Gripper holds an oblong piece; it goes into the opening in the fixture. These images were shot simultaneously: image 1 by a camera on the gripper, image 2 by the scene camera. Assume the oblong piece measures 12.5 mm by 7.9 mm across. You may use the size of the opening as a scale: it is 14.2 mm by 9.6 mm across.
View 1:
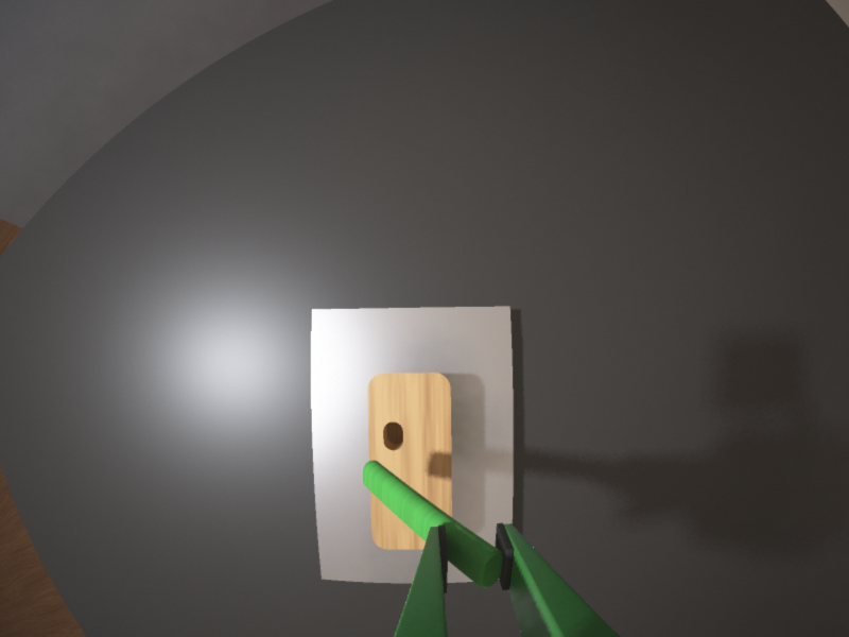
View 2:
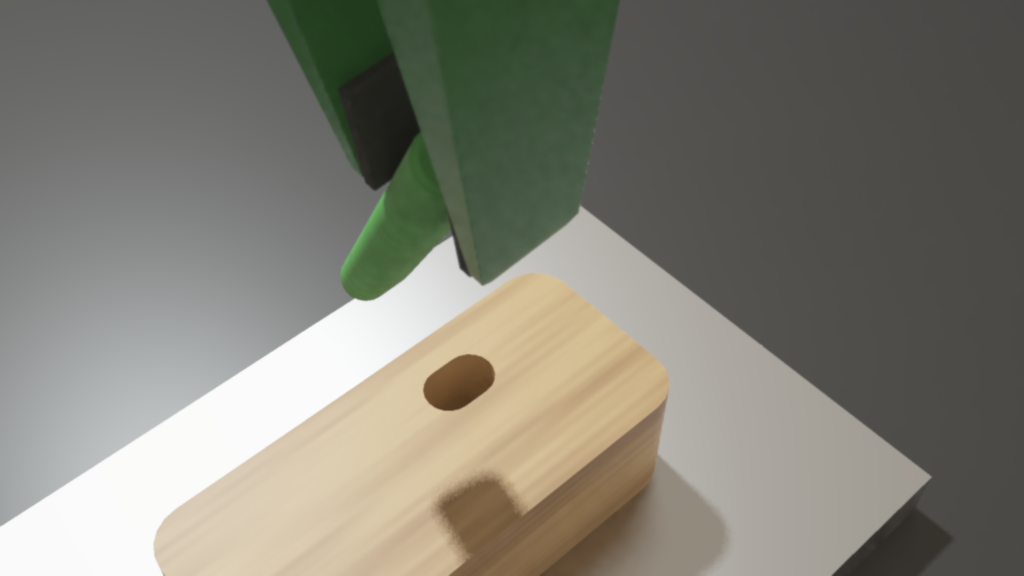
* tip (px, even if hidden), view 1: [371, 473]
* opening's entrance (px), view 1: [393, 436]
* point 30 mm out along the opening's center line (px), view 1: [387, 447]
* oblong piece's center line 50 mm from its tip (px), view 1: [440, 531]
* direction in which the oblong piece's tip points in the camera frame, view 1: [-0.53, -0.04, 0.85]
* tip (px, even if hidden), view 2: [376, 269]
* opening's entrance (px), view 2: [459, 382]
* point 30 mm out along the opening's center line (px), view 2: [453, 274]
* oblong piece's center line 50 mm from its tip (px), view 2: [427, 200]
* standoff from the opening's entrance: 33.8 mm
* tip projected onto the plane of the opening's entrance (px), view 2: [392, 391]
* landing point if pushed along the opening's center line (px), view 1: [380, 457]

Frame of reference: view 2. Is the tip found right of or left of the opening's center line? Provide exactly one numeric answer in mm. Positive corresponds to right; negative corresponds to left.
-12.2

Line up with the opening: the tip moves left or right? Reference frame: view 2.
right

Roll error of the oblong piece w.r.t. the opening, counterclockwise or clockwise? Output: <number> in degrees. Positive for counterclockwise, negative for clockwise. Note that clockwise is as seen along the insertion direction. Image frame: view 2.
-1

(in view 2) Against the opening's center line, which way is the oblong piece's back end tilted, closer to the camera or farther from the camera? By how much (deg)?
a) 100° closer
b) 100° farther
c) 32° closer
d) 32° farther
c

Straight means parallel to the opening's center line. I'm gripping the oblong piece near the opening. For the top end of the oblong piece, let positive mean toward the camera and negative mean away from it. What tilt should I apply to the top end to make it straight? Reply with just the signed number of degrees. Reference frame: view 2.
-32

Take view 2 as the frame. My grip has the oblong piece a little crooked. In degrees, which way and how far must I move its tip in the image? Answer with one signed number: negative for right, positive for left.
-10°

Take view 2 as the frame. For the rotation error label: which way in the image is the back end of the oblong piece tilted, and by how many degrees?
Right, 10°

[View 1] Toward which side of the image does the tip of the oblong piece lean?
Left

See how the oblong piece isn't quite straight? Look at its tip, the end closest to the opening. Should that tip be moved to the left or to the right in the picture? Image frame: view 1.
Right
